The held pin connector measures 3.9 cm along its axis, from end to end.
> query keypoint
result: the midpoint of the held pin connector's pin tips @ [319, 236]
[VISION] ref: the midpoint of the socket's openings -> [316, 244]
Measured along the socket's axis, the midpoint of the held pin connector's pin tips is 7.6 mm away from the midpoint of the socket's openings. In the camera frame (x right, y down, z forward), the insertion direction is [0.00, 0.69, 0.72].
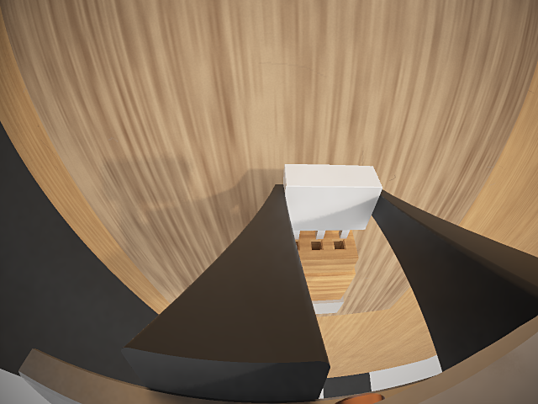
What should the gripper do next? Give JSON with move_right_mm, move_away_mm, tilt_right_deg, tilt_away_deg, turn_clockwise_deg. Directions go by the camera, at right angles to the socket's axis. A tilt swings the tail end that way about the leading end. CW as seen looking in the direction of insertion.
{"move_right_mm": -0.1, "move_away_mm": 0.0, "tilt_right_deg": 0, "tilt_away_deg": 0, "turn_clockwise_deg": 0}
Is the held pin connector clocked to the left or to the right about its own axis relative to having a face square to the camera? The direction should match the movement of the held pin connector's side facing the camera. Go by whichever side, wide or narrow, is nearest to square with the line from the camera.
Right
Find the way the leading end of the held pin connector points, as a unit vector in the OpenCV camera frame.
[0.00, 0.69, 0.72]
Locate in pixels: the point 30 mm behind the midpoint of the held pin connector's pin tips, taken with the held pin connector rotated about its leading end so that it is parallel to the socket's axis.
[329, 191]
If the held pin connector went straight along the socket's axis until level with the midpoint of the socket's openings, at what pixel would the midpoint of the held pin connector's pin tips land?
[316, 244]
